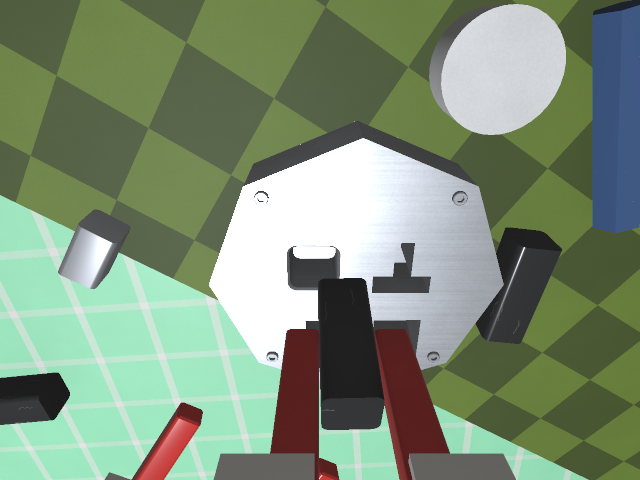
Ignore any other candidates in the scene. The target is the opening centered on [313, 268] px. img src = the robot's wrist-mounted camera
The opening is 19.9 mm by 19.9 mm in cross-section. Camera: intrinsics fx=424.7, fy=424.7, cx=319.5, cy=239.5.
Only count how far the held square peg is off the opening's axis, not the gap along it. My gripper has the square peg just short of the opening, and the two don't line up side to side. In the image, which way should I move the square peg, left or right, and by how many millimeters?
Left, 11.3 mm
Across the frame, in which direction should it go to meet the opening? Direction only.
left
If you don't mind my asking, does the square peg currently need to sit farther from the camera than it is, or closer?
closer
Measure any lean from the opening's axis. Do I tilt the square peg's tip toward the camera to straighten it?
No.
